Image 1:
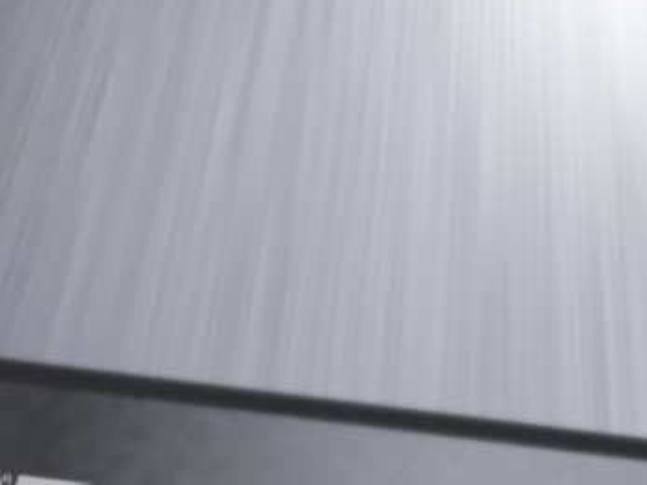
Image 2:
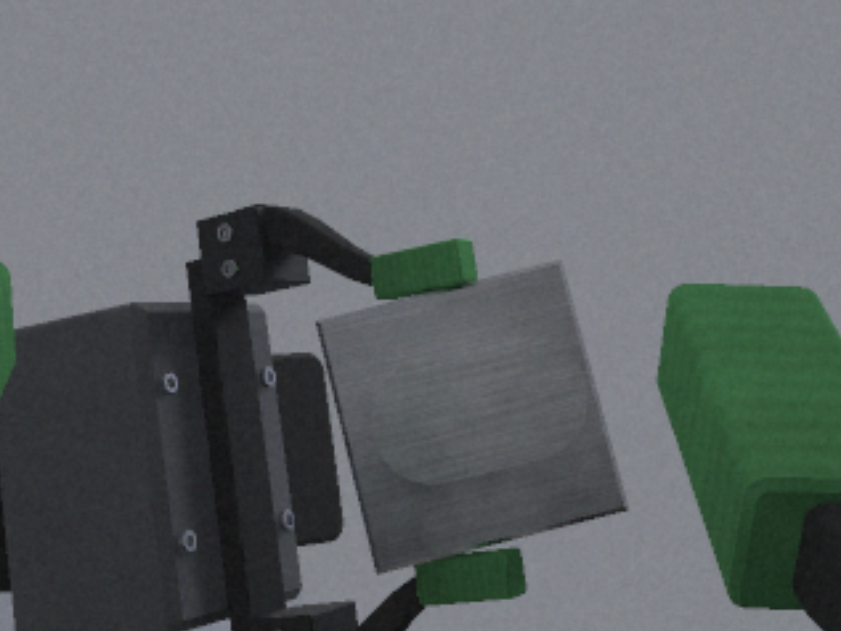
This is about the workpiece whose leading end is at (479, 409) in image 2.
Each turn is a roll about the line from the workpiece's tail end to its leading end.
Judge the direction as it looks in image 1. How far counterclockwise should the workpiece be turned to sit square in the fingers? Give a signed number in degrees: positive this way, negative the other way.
+6
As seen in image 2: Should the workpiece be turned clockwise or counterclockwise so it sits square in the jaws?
clockwise
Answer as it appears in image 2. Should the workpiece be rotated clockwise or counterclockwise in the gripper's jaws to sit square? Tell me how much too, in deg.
clockwise, 6°
